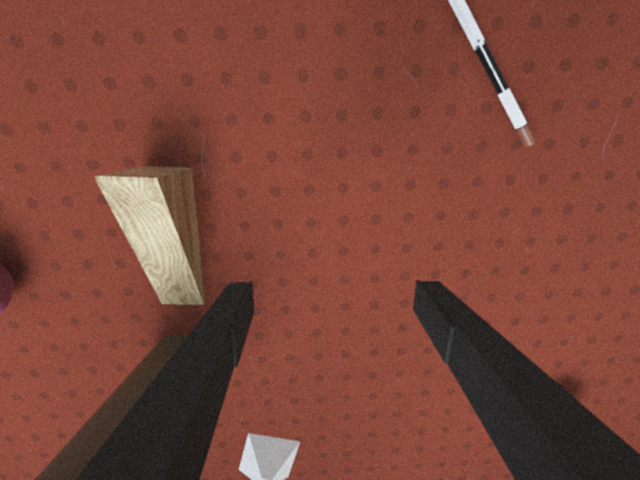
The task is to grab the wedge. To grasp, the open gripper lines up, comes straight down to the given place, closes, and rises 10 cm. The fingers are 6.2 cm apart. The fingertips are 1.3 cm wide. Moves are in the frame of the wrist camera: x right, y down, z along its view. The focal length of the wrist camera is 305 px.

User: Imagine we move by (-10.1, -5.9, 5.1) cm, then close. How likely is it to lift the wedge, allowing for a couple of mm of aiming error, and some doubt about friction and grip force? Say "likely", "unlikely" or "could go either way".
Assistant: likely
